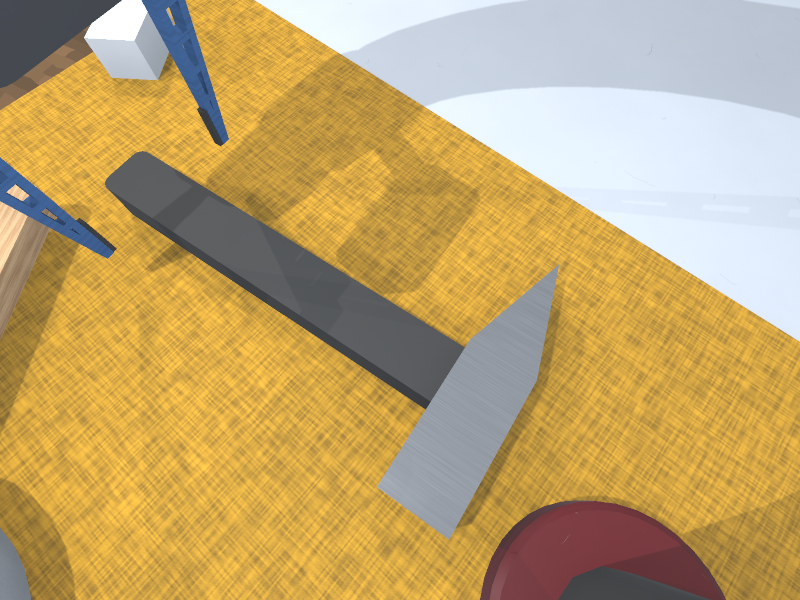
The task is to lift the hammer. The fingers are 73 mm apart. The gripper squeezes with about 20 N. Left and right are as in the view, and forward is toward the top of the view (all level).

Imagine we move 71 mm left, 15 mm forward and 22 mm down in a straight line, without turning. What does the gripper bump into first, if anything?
The pan
